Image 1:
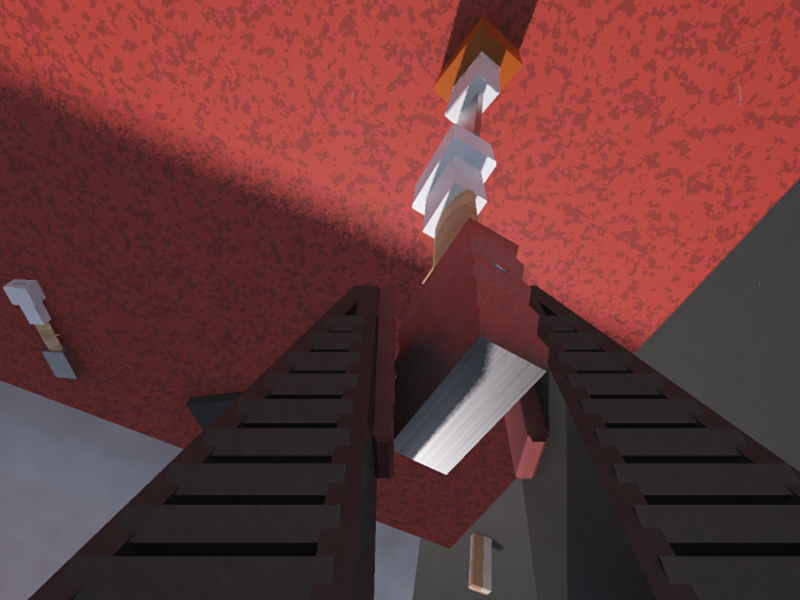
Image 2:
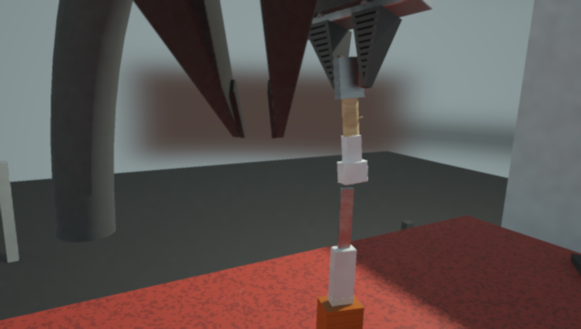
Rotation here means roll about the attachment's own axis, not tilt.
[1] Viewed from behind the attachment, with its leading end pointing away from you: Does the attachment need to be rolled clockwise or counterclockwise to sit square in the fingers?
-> counterclockwise
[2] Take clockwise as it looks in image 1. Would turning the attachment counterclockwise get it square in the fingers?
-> yes
